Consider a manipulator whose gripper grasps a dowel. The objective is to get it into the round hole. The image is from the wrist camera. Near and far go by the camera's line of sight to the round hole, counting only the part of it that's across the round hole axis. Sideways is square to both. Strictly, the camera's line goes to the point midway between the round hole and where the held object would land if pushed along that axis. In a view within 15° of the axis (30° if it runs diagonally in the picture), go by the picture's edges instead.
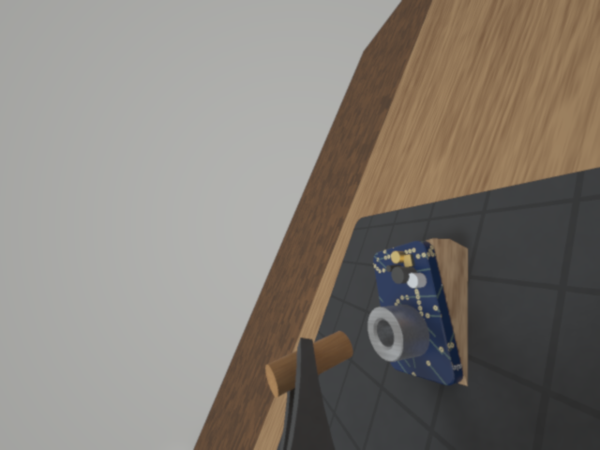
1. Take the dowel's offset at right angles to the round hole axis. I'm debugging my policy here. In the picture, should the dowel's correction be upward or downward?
Upward
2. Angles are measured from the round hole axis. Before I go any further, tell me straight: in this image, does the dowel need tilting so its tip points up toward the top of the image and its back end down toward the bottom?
No
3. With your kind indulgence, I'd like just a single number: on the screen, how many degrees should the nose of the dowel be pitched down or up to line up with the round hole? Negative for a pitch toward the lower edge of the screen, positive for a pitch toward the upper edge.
-13°
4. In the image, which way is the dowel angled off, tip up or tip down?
Tip up
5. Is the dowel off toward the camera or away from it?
away
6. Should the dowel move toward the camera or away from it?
toward
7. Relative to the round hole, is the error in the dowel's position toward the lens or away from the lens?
Away from the lens
